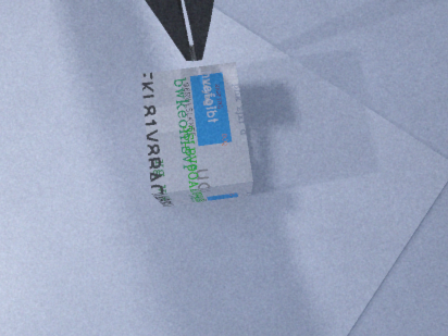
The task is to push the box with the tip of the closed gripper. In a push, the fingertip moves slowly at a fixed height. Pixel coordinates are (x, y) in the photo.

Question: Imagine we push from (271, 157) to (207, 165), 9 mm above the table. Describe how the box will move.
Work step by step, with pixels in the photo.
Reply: In the photo, it goes mostly left.
The center of mass is at (198, 137). Projected to the push's height, it's at (200, 143).
The push's line passes below the center of mass.
Pushing left, below the center of mass, turns it clockwise.
Answer: It slides, and turns clockwise by about 30° (seen from above).
